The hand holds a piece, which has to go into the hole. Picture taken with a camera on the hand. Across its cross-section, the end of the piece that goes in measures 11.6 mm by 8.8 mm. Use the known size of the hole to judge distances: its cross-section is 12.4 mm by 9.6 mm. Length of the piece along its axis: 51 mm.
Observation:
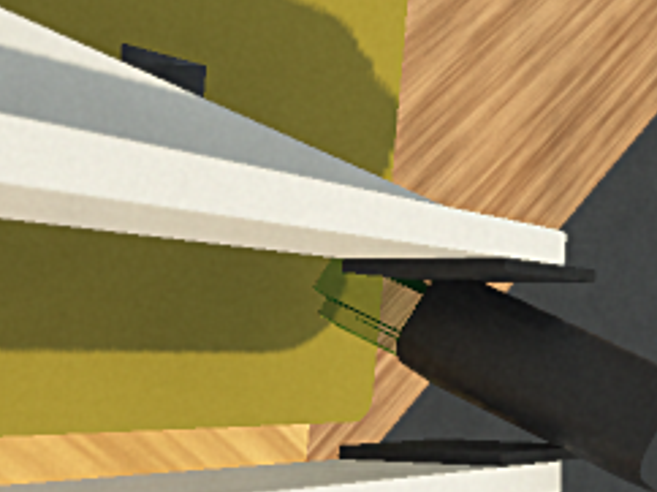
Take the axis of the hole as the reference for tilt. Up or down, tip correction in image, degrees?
Down 16.6°
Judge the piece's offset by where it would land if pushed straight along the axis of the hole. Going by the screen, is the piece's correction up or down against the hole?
The correction is up on the screen.
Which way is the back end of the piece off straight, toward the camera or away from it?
Toward the camera, by 2.1°.
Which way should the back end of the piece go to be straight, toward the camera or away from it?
Away from the camera, by 2.1°.
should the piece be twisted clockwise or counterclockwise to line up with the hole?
counterclockwise
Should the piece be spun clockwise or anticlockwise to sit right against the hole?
anticlockwise
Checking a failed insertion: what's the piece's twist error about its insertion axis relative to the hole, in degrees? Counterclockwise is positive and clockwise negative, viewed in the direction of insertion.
-20.1°
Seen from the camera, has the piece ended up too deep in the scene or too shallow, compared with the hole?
Too deep
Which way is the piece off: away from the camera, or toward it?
away
